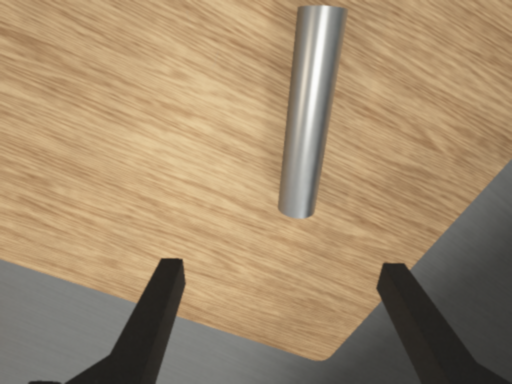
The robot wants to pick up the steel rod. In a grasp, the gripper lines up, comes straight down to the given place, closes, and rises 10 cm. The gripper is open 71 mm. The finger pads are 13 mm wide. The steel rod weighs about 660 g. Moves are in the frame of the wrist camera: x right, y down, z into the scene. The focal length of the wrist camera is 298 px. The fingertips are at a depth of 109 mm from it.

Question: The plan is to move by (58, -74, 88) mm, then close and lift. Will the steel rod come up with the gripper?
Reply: No
